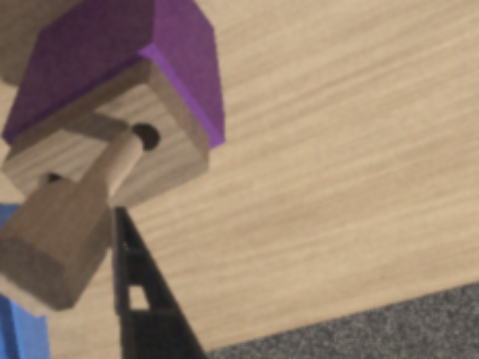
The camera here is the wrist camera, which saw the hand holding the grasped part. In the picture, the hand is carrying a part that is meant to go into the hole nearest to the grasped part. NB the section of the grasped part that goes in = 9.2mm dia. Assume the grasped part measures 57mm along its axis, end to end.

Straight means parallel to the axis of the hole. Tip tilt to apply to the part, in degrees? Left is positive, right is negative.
+15°

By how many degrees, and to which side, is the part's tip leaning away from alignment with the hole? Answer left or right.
15 degrees, right

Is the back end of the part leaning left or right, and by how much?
Left, 15°

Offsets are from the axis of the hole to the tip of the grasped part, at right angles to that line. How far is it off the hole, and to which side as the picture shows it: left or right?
3.8 mm to the left
